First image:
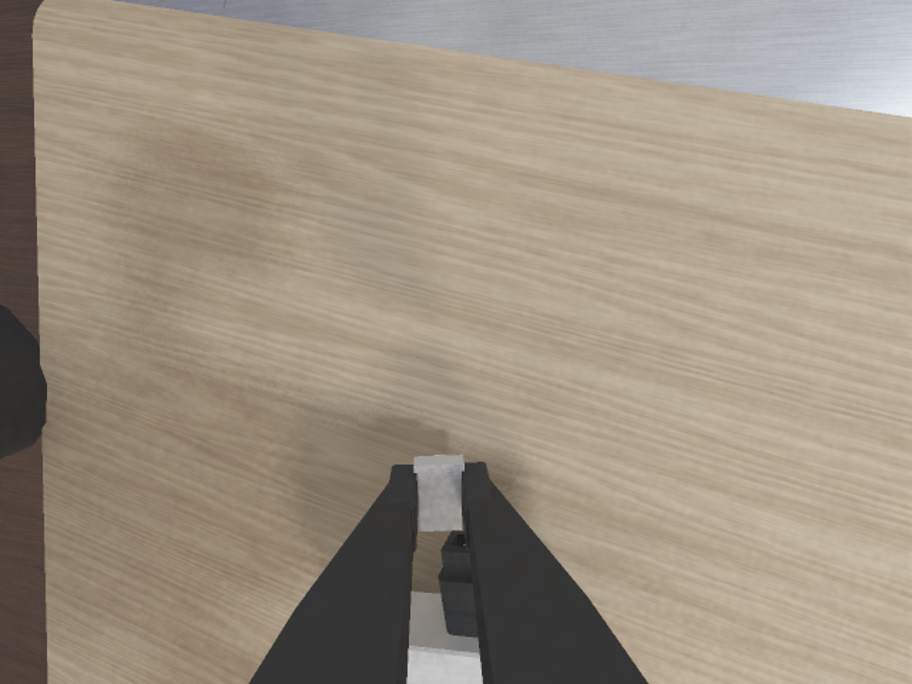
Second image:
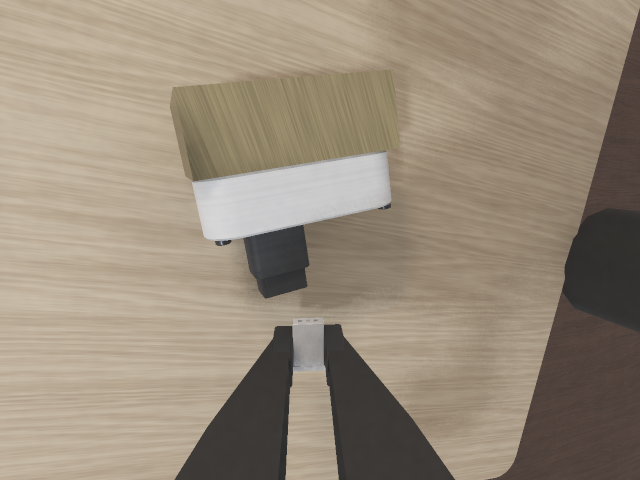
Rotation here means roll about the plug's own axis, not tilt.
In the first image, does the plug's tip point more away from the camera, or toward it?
Away
